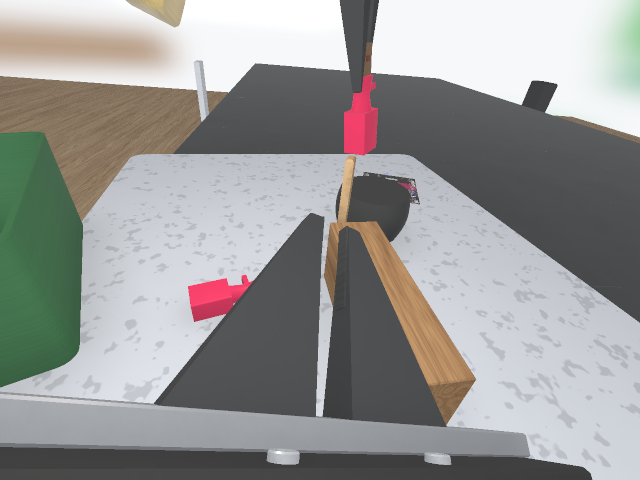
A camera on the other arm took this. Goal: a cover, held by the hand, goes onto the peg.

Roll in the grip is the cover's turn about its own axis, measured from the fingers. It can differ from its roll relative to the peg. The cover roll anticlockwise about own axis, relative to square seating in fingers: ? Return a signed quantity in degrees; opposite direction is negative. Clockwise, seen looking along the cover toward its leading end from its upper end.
-18

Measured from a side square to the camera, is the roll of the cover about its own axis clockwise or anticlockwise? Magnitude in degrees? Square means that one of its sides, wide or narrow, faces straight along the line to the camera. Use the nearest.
Clockwise, 25°

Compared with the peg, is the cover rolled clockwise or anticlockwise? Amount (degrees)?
Clockwise, 18°

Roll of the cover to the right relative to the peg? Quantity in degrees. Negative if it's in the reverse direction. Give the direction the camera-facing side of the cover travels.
-18

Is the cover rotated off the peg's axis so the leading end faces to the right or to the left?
Right

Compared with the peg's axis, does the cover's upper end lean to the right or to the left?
Left

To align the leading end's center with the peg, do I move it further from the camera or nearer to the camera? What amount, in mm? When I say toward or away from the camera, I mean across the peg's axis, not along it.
Nearer, 4.6 mm
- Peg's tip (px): (351, 157)
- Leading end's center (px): (360, 149)
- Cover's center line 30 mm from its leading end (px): (361, 100)
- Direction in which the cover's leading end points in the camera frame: [0.05, 0.83, 0.55]
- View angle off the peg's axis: 72°
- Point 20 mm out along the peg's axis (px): (355, 126)
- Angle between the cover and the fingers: 0°
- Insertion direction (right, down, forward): [-0.08, 0.82, 0.56]
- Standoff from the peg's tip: 4.3 mm
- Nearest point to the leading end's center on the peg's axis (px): (352, 151)
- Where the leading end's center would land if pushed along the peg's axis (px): (359, 156)
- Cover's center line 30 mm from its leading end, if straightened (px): (368, 100)
